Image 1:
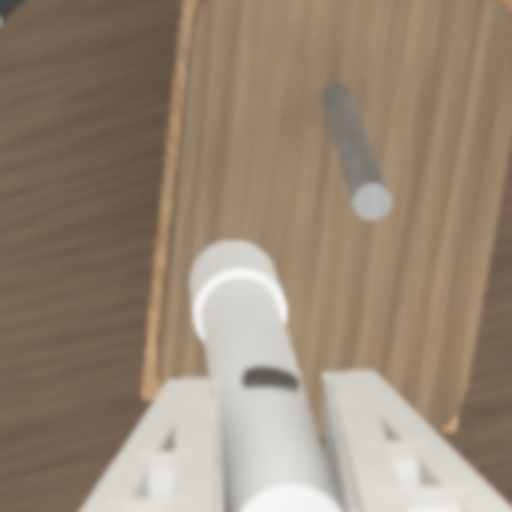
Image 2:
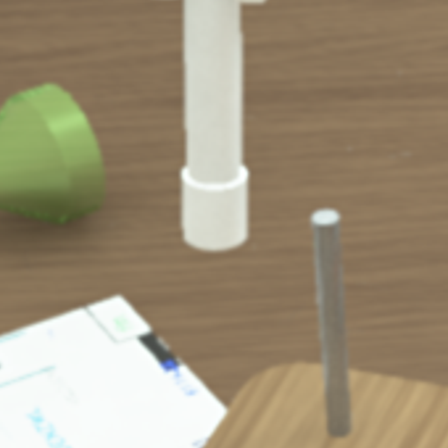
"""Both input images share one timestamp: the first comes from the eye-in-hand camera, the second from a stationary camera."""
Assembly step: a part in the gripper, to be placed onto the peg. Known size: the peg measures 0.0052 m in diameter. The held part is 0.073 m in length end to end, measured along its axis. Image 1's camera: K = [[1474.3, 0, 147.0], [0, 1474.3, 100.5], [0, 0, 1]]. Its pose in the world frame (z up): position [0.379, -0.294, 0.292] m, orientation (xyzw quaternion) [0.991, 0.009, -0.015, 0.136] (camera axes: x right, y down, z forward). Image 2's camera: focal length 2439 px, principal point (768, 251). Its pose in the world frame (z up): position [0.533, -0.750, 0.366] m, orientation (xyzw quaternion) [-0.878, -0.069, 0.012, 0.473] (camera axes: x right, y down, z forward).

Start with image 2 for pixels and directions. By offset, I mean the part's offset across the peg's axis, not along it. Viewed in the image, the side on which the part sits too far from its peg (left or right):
Left
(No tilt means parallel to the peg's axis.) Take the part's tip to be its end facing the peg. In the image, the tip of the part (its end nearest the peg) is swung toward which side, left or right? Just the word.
left
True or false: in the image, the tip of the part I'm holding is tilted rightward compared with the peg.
False
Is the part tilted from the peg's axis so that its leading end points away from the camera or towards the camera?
Towards
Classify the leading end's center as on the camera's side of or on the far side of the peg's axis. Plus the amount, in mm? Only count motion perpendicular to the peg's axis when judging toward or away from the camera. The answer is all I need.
4.8 mm to the camera's side
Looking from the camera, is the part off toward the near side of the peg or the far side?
Near side
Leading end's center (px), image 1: (232, 281)
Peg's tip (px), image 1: (372, 202)
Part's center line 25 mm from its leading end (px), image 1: (247, 346)
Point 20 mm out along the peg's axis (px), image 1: (391, 257)
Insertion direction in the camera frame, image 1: [0.03, -0.27, 0.96]
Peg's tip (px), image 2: (325, 217)
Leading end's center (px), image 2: (215, 235)
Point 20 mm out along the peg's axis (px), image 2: (319, 129)
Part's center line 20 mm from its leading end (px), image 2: (214, 143)
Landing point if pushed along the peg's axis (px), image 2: (215, 238)
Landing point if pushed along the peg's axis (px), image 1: (232, 279)
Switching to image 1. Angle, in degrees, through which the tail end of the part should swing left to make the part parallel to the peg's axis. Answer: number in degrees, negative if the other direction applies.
3.5
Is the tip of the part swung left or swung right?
It's swung left.
